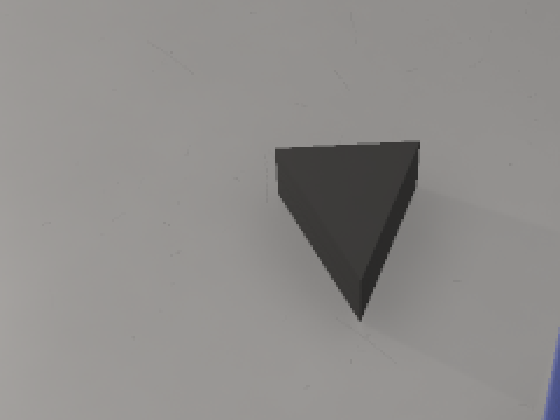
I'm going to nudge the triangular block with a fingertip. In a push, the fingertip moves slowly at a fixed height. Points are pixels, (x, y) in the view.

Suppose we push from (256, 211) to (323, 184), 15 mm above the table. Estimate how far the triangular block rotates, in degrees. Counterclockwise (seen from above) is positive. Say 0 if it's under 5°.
-31
